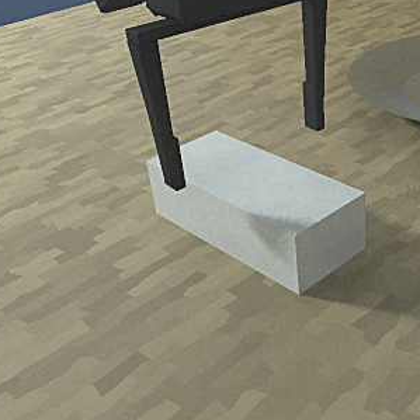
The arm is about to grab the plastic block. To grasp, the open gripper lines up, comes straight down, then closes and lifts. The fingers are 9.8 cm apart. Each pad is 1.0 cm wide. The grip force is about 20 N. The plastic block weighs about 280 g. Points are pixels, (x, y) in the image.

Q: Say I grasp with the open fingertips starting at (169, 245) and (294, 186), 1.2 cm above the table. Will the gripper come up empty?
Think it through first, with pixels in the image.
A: Way in: clear.
The fingers overlap it by 2.8 cm from their tips.
Width at the pads: 5.9 cm
Once gripped, the pads press on it about 5° from head-on.
Weight: about 280 g
Center of mass: (252, 203), 0.8 cm horizontally from the middle of where it's gripped
The pads can hold that.
Answer: No
